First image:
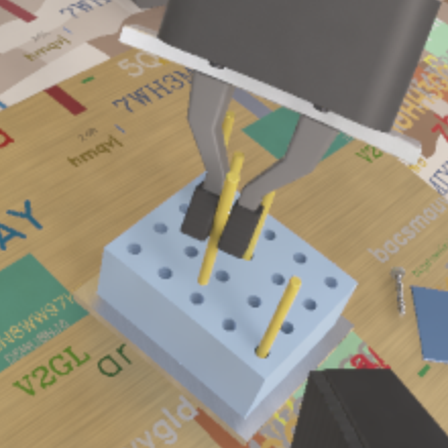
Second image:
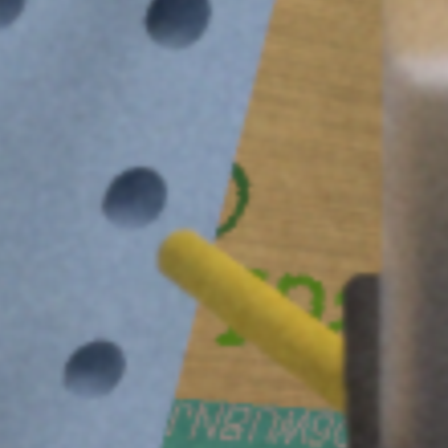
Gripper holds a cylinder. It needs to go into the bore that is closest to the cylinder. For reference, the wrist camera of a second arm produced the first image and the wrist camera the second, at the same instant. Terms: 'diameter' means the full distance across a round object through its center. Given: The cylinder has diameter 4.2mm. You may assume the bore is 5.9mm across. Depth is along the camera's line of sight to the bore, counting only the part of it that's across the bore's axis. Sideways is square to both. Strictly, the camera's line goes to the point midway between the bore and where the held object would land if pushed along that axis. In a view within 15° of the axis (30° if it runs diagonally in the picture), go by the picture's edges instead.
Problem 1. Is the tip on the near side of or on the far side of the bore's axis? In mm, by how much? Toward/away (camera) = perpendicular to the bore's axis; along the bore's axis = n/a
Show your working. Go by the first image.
The first image: tip at (202, 281), bore at (196, 298)
The second image: tip at (177, 252), bore at (135, 199)
Let g be the gap along the axis, d the offset away from the first image's camera, and s the offset to the right in the first image
s ≈ 0.1 mm
In the first image it looks 6.8 mm out along the axis: 0.62 g + 0.79 d = 6.8
In the second image it looks 5.3 mm out along the axis: 0.56 g - 0.39 d - 0.73 s = 5.3
Solving: g = 10.1 mm, d = 0.7 mm
Answer: 0.7 mm to the far side
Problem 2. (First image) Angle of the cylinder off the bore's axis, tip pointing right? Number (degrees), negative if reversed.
1
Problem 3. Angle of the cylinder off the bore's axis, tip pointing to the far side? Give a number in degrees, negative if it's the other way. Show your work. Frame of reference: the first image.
If it were straight, the cylinder would be seen about 39° from end-on
It's seen about 33° from end-on
Its rear end leans 39 - 33 = 6° to the near side, so its tip points to the far side
Answer: 6
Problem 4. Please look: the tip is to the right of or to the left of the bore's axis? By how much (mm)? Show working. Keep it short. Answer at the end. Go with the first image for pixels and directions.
Tip at (202, 281), bore at (196, 298)
Gap along the axis ≈ 10.1 mm
Pushed straight in, it lands at (197, 297)
Its miss has a component of 0.3 px right
Scale that way ≈ 2.63 px/mm
Offset = 0.3 / 2.63 = 0.1 mm
Answer: 0.1 mm right
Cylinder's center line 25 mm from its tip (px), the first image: (213, 243)
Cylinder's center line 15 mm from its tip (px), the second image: (284, 332)
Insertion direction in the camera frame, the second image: [-0.46, -0.38, 0.80]
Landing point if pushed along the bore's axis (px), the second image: (126, 200)
